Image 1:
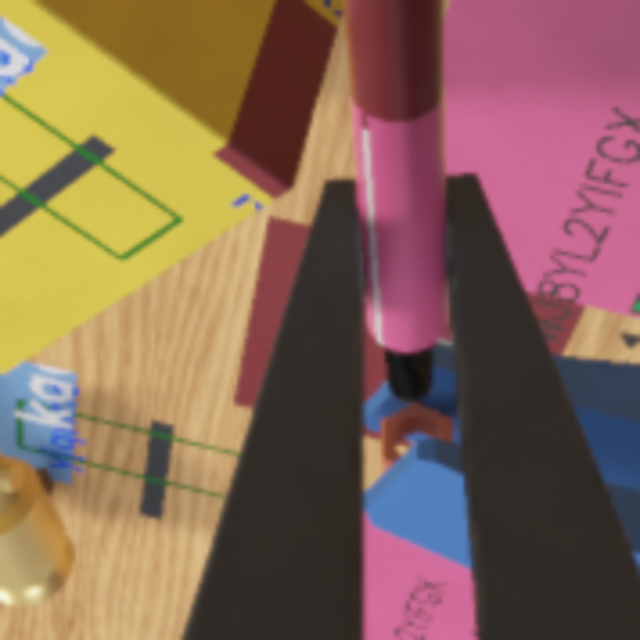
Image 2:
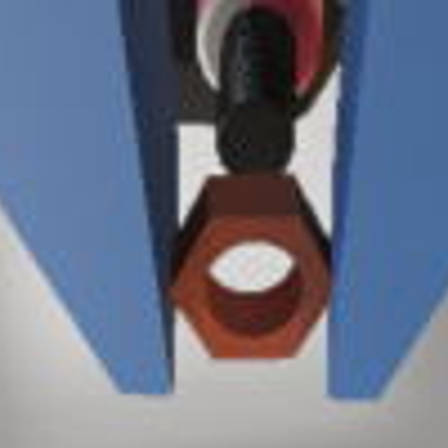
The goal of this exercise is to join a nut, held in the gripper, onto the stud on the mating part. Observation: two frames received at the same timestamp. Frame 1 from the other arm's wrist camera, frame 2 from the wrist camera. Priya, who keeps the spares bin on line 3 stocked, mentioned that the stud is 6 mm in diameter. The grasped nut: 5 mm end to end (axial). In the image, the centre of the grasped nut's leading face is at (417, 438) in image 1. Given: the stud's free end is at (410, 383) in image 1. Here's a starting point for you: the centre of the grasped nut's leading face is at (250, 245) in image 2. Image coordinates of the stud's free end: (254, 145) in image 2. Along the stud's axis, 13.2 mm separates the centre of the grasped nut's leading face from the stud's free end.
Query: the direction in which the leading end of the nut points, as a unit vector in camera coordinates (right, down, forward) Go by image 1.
[-0.04, -0.67, -0.74]
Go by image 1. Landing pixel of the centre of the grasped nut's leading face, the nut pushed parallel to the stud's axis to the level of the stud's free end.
(414, 383)
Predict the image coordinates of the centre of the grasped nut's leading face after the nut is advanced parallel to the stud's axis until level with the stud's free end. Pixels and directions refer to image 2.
(255, 136)
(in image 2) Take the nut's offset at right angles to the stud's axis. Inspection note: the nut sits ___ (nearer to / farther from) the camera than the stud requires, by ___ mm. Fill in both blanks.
Nearer to, 0.6 mm
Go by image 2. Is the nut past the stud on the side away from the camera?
No
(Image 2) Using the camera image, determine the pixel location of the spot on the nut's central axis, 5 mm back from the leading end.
(254, 290)
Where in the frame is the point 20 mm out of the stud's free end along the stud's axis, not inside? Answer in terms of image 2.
(247, 316)
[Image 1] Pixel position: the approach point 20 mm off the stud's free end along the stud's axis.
(413, 464)
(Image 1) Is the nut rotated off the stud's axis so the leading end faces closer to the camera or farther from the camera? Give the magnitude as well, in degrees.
closer, 4.3°
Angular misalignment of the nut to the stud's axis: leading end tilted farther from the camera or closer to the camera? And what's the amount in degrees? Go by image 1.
closer, 4.3°
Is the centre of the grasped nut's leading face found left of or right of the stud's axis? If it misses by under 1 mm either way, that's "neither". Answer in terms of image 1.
neither
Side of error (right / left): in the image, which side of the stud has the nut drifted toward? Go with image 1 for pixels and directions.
Right
